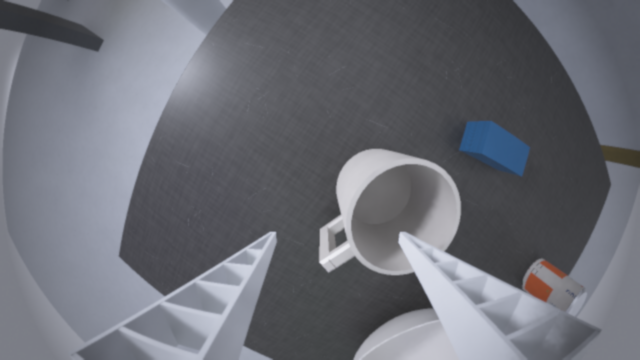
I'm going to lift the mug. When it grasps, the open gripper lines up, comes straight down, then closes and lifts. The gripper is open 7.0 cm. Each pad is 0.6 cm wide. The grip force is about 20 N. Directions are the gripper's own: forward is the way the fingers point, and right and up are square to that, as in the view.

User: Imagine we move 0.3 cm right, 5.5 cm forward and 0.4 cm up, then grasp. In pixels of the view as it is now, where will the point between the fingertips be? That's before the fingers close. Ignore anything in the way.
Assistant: (338, 203)

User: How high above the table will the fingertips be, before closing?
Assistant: 6.6 cm

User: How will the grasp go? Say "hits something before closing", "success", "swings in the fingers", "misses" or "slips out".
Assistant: success

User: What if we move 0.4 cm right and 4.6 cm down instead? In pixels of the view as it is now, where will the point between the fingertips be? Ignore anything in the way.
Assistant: (342, 301)

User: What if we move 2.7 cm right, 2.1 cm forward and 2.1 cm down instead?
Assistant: (374, 251)

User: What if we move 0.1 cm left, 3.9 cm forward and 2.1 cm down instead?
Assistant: (332, 241)

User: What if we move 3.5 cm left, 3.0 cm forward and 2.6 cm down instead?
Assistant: (286, 251)
